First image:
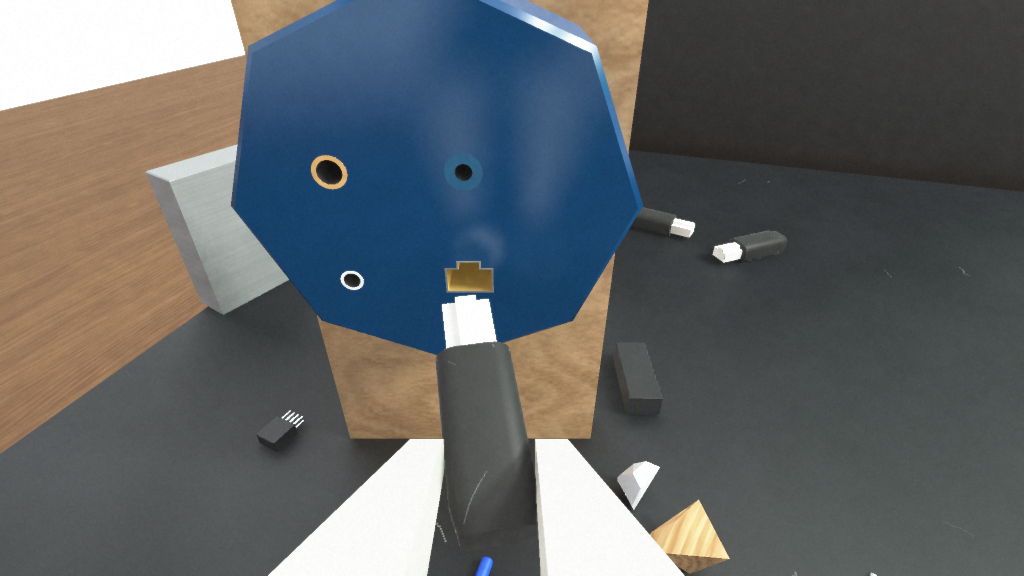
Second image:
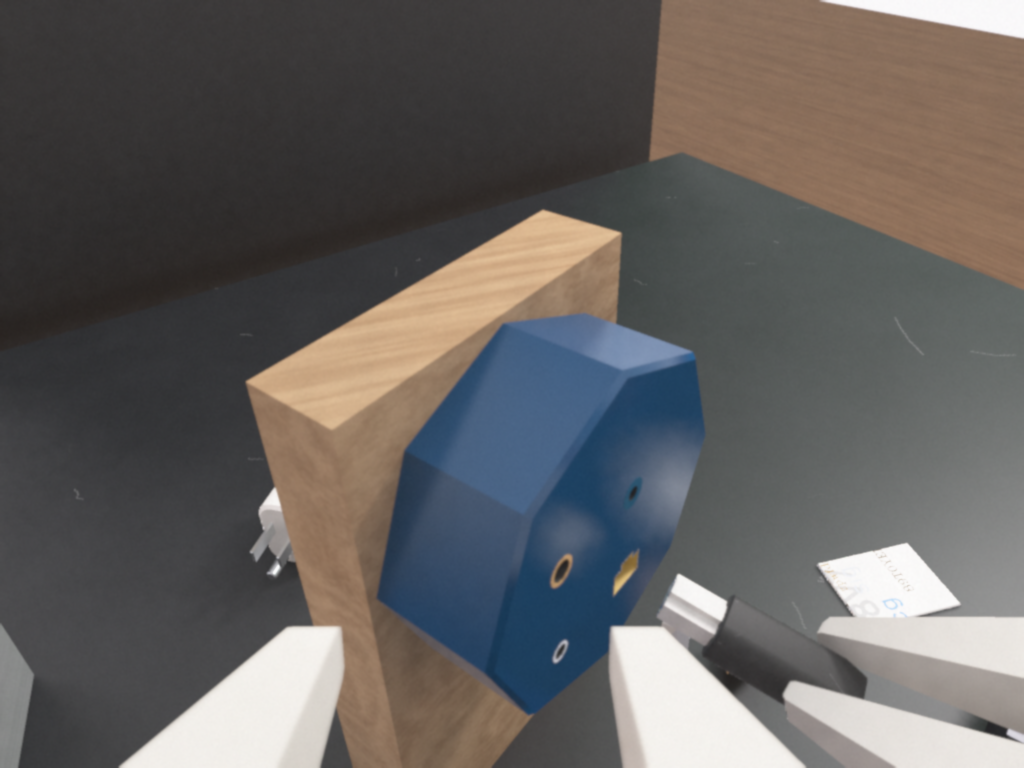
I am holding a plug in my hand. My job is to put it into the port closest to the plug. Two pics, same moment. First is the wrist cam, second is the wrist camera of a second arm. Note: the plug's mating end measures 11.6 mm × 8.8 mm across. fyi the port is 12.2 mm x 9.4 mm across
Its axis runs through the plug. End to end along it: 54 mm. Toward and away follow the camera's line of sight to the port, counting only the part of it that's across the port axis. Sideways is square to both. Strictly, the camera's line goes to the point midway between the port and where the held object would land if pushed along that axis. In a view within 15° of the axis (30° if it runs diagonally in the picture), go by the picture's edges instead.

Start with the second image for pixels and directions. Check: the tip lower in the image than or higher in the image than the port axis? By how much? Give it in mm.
0.0 mm

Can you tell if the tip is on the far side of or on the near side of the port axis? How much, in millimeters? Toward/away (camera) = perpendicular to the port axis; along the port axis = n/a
0.0 mm

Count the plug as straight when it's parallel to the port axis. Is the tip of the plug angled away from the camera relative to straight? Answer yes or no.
no

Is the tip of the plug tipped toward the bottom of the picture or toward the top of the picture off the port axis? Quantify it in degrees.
Up, 2°

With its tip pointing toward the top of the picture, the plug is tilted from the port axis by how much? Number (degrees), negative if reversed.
2

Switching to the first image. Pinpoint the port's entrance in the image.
(469, 280)

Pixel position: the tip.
(465, 308)

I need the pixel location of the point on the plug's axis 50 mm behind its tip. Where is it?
(495, 516)

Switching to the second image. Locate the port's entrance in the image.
(626, 572)

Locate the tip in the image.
(667, 595)

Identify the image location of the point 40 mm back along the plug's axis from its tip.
(803, 674)

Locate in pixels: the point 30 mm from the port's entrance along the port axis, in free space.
(724, 626)

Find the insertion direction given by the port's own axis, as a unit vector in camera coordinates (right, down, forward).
[-0.79, -0.35, 0.51]

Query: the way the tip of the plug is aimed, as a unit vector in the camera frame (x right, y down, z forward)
[-0.86, -0.47, 0.21]

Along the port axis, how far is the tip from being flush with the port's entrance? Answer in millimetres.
13.1 mm

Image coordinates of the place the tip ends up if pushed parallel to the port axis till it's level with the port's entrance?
(626, 572)

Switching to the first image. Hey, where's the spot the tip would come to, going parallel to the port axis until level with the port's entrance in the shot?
(469, 280)
